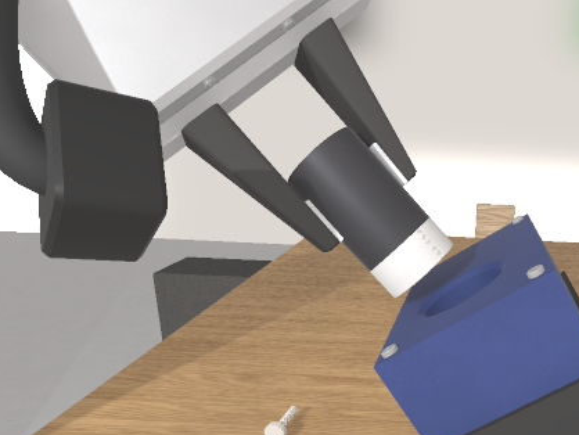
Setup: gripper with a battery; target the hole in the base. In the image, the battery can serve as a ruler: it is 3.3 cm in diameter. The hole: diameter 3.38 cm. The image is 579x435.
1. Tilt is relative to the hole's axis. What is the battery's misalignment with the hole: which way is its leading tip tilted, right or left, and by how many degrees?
Right, 10.6 degrees
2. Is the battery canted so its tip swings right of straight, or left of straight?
Right
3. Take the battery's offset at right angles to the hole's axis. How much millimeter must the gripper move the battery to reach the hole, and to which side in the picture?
8.7 mm to the right
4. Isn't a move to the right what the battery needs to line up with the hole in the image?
Yes
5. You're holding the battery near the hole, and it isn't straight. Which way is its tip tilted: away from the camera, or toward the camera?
toward
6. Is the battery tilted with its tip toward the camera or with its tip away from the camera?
It's tilted 3.6° with its tip toward the camera.
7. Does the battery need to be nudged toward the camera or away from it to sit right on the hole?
Toward it
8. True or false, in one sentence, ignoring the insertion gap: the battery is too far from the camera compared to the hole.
True, it is too far from the camera.
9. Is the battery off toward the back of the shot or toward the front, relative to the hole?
Toward the back
